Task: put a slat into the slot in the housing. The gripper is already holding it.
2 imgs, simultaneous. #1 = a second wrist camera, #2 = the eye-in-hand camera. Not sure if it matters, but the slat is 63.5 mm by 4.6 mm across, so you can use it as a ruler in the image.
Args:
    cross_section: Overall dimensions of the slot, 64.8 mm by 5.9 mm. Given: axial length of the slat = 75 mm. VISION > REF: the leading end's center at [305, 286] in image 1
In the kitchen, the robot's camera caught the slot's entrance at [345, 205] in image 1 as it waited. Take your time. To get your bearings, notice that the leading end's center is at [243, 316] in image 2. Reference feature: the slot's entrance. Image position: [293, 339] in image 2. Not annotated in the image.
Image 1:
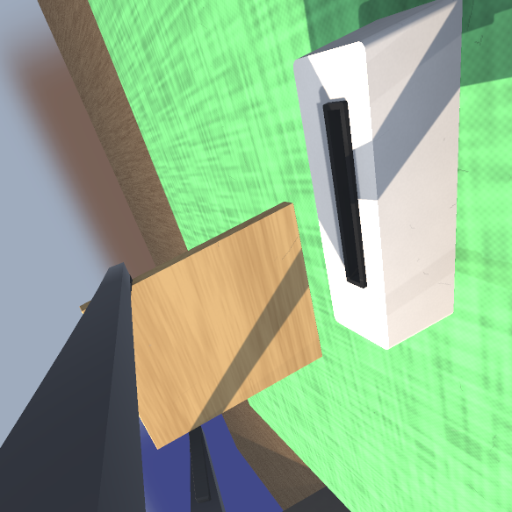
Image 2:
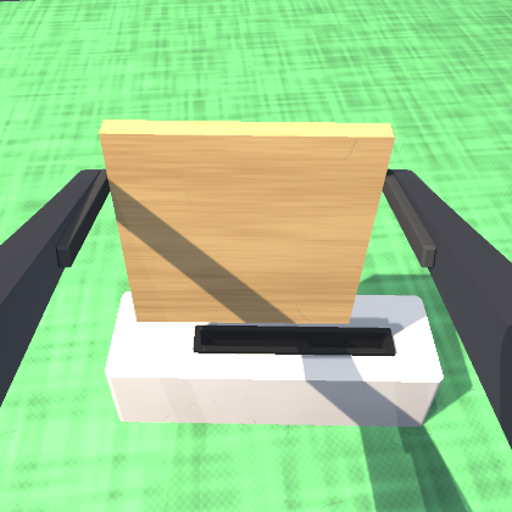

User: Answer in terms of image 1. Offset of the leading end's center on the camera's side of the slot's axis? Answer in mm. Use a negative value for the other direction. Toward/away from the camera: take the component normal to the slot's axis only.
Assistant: -1.6

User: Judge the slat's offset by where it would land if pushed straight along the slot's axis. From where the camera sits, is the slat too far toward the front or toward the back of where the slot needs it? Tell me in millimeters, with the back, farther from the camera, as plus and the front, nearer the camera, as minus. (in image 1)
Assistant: +1.6 mm

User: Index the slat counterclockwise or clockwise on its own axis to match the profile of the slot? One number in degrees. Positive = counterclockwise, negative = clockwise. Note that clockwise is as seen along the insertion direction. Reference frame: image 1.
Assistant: -1

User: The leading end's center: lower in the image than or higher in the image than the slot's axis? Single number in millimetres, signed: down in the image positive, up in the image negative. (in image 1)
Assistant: +19.0

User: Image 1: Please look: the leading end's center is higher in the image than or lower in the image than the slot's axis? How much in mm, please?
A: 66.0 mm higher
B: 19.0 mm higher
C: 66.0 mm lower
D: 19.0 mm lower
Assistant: D

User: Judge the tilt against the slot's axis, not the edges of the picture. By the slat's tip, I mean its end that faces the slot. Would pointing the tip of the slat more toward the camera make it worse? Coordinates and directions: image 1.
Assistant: No
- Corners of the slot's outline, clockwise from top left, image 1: [327, 110], [339, 109], [360, 283], [349, 279]
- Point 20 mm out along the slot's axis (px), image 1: [297, 230]
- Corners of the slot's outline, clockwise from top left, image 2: [200, 329], [386, 332], [389, 348], [198, 345]
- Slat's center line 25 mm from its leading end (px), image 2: [244, 266]
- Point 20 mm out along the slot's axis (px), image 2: [296, 304]
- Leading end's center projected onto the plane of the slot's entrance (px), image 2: [243, 362]
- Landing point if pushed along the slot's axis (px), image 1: [367, 253]

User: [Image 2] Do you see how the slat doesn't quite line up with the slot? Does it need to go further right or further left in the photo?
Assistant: It needs to go further right.
